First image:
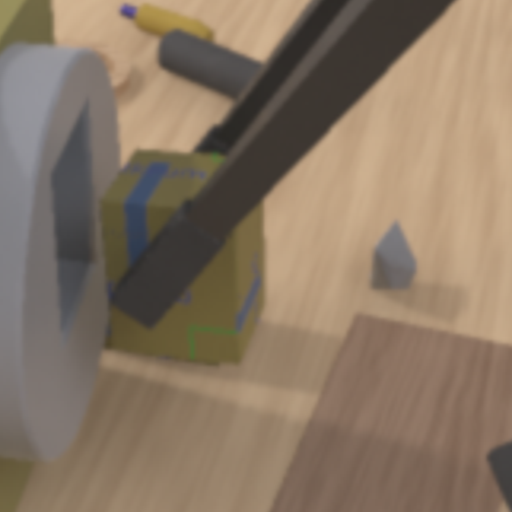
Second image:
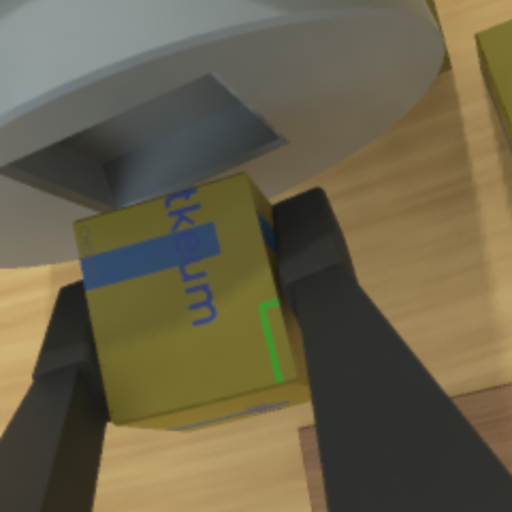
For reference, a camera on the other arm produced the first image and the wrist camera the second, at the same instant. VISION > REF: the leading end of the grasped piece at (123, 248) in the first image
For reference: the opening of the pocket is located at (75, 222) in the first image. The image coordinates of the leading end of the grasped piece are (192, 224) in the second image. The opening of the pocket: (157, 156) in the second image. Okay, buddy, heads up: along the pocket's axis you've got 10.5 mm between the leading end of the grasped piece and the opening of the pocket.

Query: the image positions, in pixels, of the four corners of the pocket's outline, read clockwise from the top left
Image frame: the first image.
(87, 102), (95, 262), (63, 343), (52, 175)
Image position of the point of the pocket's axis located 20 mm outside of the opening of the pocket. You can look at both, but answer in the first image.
(164, 231)
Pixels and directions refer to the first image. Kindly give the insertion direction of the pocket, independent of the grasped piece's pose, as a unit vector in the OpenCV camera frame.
[-0.99, -0.09, 0.14]
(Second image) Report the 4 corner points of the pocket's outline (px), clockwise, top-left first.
(2, 169), (208, 77), (283, 144), (118, 215)
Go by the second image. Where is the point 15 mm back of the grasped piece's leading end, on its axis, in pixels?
(213, 318)
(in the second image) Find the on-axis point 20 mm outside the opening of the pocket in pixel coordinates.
(200, 279)
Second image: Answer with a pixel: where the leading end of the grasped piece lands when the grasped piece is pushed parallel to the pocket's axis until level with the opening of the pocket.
(170, 163)
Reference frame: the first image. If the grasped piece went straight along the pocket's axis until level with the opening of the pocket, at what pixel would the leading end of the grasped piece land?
(77, 244)
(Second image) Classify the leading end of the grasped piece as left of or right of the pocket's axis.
Right
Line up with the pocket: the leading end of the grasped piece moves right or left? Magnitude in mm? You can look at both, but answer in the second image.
1.6 mm left
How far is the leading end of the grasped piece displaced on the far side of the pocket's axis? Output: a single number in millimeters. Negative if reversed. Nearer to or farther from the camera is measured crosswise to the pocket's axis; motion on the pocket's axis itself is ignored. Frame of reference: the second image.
+5.6
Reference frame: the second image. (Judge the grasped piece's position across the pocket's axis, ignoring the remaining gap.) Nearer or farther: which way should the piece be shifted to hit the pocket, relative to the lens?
Nearer
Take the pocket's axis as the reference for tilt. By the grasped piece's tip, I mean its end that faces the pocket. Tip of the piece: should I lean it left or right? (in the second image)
Left.
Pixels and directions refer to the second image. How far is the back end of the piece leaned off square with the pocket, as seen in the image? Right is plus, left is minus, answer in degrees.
-6°
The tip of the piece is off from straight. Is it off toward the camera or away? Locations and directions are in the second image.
away
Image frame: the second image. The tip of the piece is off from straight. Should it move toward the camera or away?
toward
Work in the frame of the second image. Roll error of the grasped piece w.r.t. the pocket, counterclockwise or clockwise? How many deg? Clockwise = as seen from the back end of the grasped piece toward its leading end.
4 degrees clockwise
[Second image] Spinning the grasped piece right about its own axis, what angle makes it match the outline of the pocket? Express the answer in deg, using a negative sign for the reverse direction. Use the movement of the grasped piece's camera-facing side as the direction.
-4
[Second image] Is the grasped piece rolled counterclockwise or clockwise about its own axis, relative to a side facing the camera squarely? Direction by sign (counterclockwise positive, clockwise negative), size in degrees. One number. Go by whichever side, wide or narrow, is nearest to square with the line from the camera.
+12
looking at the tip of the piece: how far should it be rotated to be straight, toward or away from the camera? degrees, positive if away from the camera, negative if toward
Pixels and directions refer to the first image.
-7°
